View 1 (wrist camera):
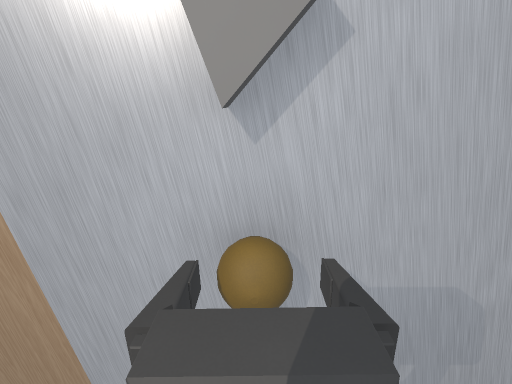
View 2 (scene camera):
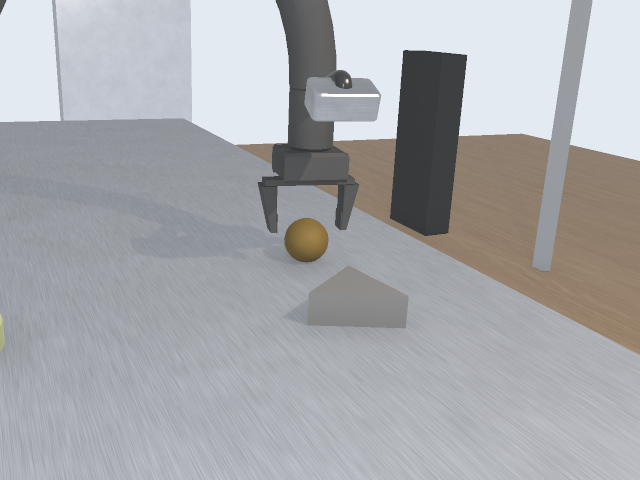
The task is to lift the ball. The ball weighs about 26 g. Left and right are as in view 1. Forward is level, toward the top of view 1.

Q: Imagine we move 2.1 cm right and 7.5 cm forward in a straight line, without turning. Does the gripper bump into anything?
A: No
